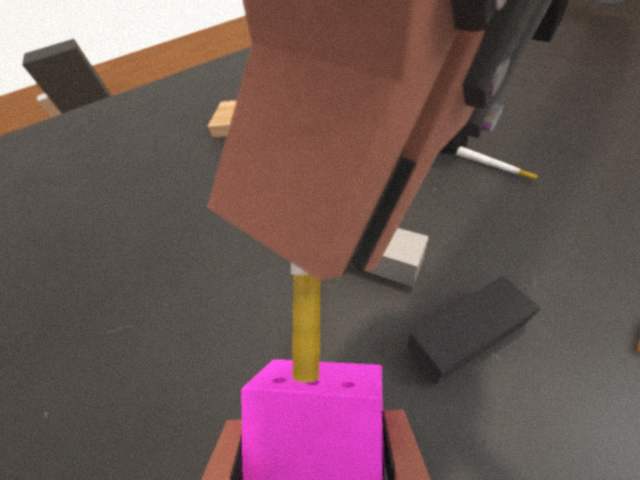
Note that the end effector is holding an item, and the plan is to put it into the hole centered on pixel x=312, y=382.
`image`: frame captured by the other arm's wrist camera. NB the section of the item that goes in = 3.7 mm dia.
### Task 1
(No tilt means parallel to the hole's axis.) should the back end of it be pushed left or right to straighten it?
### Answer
left
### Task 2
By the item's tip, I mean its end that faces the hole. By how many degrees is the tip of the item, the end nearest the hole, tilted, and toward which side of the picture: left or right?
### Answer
2° to the left
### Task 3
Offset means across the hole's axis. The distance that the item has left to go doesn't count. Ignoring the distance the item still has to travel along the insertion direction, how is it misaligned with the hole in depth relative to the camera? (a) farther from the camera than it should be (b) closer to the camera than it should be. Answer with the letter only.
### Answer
b
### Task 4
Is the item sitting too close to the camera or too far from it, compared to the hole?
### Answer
Too close
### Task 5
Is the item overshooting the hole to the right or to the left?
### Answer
left
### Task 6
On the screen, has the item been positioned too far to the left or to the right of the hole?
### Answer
It has been positioned too far to the left.
